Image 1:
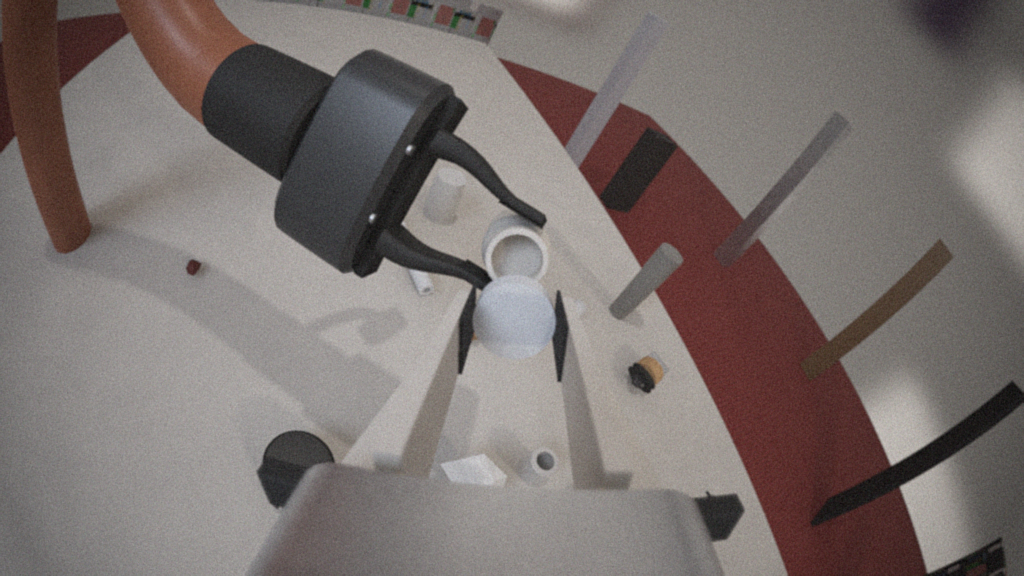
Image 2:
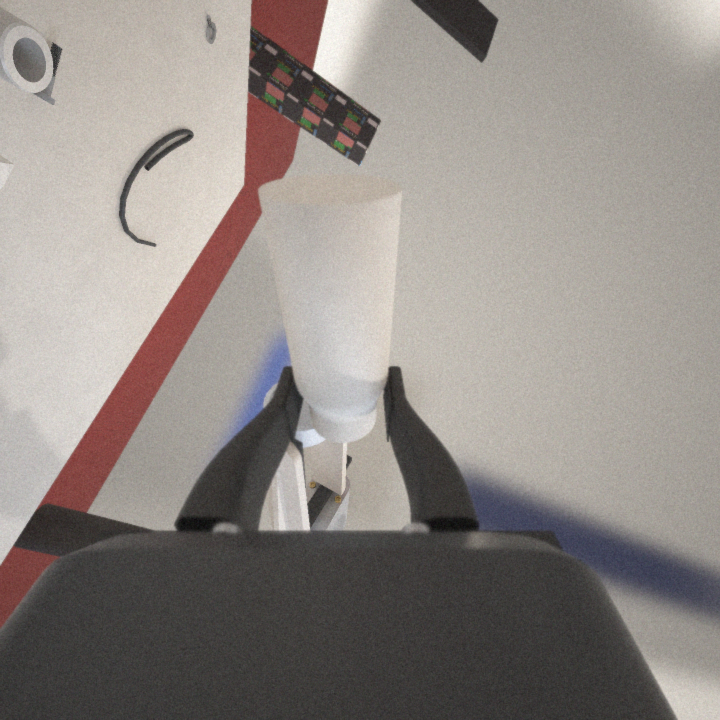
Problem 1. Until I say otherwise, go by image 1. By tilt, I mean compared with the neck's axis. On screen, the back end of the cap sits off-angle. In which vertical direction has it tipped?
Down

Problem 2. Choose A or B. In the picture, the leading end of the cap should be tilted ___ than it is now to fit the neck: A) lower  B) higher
A

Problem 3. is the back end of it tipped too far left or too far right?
left

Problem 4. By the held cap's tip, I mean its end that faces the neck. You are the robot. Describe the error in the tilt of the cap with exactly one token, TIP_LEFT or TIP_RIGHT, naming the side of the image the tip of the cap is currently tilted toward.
TIP_RIGHT

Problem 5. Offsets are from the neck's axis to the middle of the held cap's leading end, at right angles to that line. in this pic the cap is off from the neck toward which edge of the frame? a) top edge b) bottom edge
b

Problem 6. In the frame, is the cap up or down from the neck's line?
It's down from the line in the frame.

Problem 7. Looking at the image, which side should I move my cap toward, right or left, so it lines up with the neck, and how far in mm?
Right, 1 mm

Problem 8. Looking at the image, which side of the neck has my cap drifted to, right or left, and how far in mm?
Left, 1 mm
